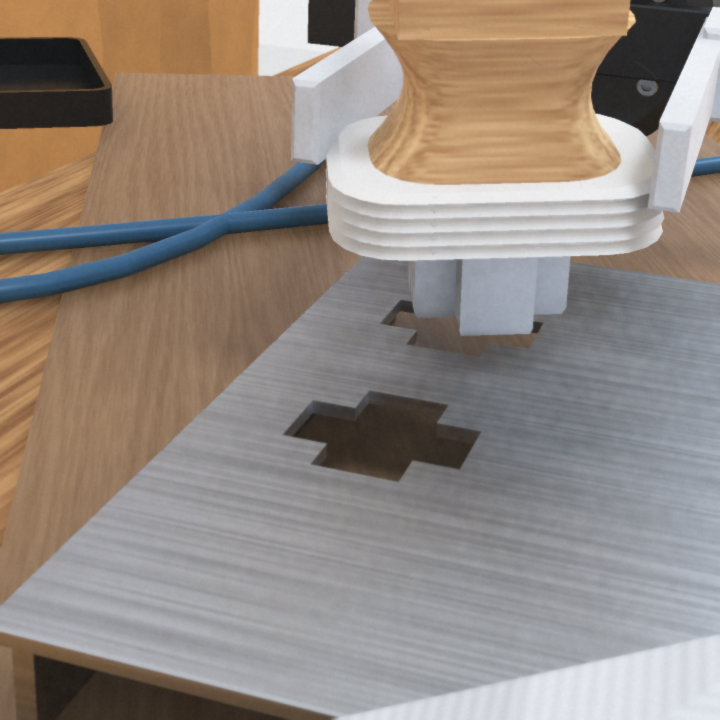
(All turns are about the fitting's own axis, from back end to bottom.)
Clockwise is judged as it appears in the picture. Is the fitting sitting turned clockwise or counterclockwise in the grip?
Counterclockwise

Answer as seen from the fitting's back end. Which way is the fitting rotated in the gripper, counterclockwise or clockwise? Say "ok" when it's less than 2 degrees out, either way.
Counterclockwise

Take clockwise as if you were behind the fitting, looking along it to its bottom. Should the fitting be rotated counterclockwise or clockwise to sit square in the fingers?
Clockwise

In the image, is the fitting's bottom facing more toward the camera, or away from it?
Away
